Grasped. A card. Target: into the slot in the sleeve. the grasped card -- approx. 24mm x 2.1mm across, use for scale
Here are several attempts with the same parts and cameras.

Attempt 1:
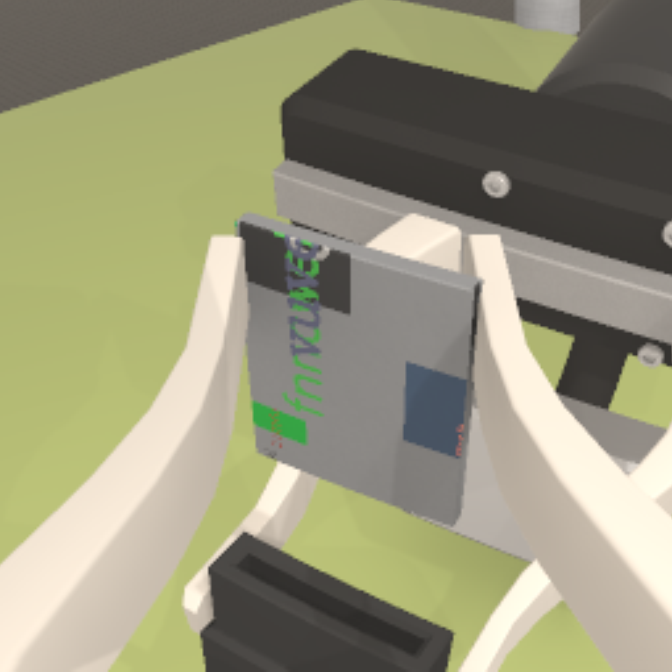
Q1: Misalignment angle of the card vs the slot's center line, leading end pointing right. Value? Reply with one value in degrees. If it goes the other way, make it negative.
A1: 2
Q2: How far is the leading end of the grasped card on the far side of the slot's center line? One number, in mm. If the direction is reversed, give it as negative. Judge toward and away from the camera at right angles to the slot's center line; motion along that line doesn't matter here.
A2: 4.7
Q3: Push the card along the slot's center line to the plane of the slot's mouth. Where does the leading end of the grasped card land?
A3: (351, 571)

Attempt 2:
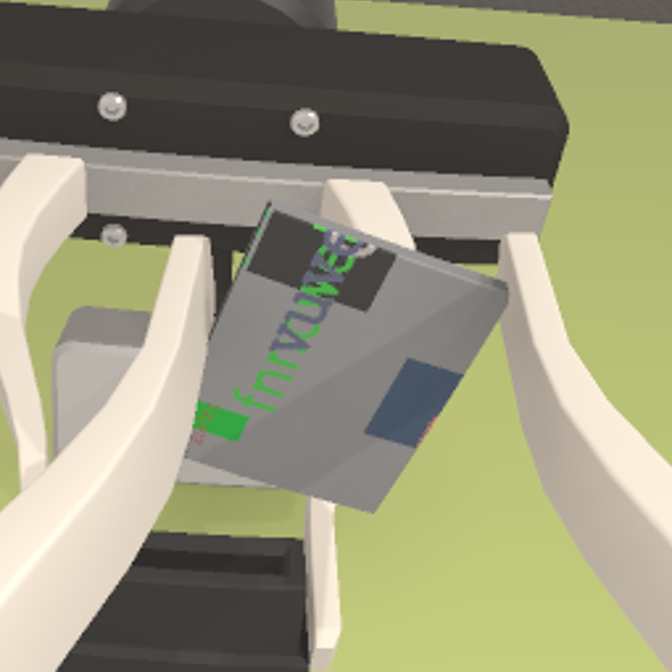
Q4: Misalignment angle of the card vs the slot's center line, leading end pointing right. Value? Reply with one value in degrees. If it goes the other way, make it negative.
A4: -16
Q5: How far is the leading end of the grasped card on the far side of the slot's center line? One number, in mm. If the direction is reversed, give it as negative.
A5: 5.3
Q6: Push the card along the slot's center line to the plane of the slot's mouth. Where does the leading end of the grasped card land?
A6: (264, 525)

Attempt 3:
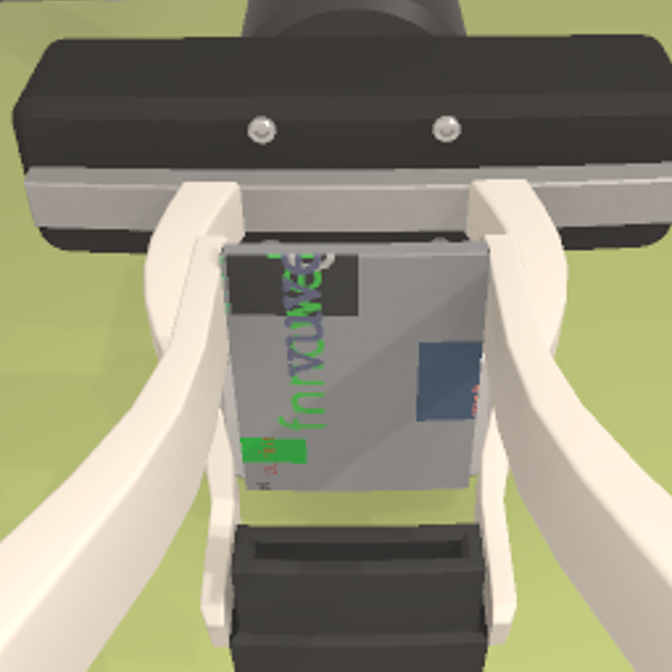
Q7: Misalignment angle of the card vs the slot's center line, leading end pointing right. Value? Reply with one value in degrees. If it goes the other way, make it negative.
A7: 0
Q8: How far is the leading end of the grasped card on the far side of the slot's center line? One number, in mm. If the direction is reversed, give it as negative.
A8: 0.0
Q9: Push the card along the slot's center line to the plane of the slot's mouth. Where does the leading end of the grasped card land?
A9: (357, 548)
